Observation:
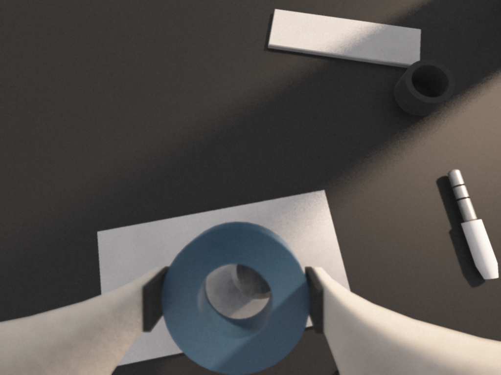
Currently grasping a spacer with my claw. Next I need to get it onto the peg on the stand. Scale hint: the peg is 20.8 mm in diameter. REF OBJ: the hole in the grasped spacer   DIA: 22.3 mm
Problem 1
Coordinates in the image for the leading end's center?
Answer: (238, 286)
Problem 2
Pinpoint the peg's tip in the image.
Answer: (259, 269)
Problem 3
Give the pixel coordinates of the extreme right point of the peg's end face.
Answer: (282, 269)
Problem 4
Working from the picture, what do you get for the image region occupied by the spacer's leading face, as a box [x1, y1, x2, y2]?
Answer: [174, 221, 303, 350]
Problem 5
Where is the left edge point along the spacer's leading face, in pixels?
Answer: (174, 285)
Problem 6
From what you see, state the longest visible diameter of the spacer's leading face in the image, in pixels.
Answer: 130 px
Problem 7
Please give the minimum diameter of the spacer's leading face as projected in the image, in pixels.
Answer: 127 px
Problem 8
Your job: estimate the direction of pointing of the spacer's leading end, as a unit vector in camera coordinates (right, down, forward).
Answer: [0.04, -0.02, 1.00]
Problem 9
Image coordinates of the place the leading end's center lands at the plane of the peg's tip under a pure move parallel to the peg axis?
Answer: (239, 285)
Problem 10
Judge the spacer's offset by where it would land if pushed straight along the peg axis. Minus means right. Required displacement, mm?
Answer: -7.3 mm
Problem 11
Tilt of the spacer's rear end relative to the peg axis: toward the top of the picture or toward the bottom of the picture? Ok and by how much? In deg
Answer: Down, 16°
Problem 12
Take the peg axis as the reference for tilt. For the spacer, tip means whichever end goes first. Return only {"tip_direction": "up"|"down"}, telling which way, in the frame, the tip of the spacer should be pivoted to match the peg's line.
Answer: {"tip_direction": "down"}
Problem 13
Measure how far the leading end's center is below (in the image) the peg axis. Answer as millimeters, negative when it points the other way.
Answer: 5.6
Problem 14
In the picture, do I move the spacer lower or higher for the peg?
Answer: Move it higher in the picture.
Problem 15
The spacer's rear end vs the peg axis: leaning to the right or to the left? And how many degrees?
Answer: Left, 2°
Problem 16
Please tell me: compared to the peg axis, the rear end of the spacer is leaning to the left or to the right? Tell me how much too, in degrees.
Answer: Left, 2°
